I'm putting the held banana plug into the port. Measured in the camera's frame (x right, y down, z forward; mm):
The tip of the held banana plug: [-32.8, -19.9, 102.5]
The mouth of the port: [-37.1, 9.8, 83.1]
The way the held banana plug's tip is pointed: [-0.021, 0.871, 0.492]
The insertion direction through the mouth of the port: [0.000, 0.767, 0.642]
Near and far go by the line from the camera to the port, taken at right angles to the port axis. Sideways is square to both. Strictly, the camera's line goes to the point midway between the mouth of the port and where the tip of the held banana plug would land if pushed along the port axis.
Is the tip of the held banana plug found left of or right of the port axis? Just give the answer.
right
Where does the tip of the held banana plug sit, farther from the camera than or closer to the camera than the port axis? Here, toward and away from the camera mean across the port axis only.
farther
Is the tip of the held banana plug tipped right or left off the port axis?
left
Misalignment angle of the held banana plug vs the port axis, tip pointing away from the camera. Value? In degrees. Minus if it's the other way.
-9.0
